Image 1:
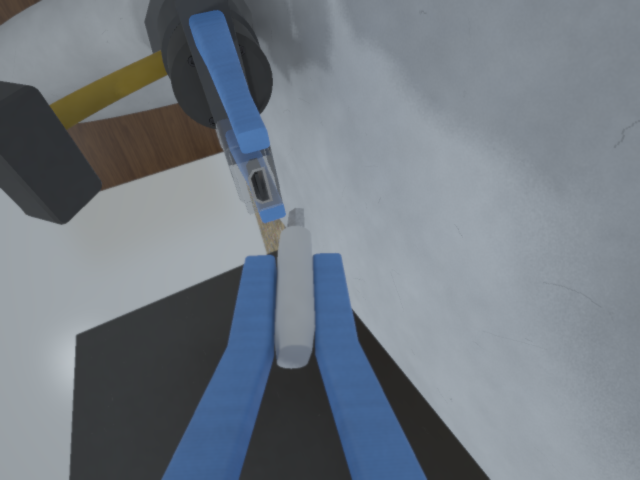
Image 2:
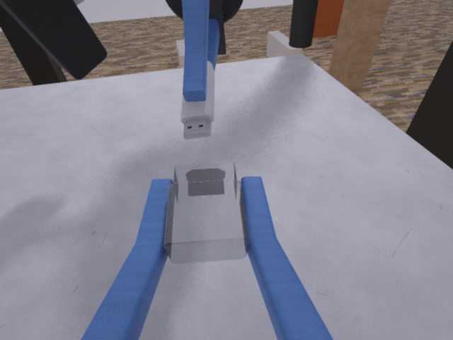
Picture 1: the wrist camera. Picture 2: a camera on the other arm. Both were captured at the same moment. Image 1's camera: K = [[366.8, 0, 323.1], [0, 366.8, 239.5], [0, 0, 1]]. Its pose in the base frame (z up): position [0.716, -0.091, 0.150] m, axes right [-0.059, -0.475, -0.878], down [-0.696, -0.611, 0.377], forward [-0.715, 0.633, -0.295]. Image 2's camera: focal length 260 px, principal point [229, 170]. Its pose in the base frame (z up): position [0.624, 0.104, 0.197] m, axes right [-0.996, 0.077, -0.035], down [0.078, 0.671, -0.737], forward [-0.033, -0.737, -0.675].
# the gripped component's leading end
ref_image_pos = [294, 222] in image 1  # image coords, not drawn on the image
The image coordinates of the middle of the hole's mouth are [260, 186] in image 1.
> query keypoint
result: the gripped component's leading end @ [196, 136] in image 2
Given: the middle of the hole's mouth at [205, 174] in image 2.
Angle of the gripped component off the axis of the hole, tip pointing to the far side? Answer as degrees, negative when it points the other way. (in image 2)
18
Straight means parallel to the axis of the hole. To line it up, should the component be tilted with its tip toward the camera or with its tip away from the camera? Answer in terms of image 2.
Tilt it 18° with its tip toward the camera.
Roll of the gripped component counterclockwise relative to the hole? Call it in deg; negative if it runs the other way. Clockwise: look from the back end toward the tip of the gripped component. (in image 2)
-15
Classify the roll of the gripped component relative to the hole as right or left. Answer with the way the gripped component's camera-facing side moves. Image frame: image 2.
left
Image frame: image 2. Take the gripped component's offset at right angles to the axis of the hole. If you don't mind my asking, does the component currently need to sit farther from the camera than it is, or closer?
closer
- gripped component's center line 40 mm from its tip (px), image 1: [294, 336]
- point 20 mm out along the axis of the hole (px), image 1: [272, 219]
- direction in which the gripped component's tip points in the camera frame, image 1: [-0.05, -0.77, 0.64]
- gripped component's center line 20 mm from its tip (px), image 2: [198, 103]
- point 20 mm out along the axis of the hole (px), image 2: [204, 140]
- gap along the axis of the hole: 29.5 mm
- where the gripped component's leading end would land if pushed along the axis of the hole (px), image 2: [196, 182]
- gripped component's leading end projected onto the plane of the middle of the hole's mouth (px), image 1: [272, 173]
